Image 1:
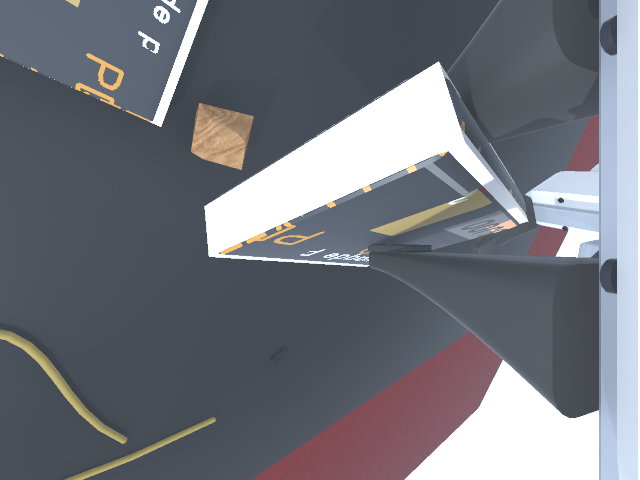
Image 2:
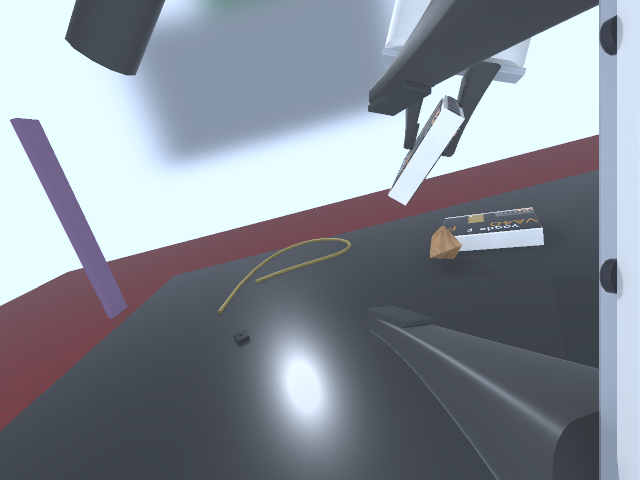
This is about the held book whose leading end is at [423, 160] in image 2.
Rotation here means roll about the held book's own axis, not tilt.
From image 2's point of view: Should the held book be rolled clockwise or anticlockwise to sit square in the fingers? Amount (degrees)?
anticlockwise, 17 degrees
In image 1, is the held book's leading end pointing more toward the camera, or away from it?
away
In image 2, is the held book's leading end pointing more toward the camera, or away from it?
toward
